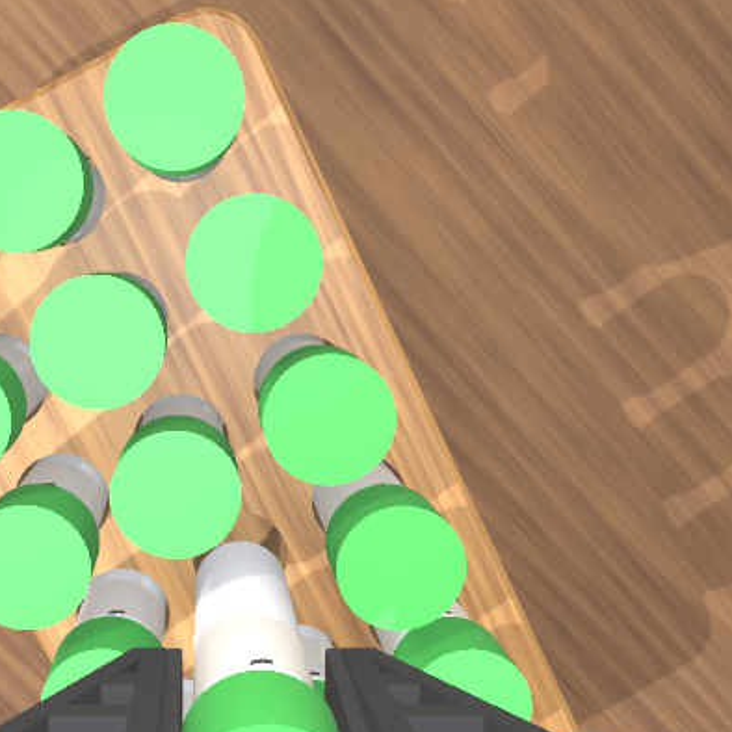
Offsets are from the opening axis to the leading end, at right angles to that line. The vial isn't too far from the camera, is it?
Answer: Yes, it is.
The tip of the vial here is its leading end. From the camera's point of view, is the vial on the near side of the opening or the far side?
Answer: The far side.
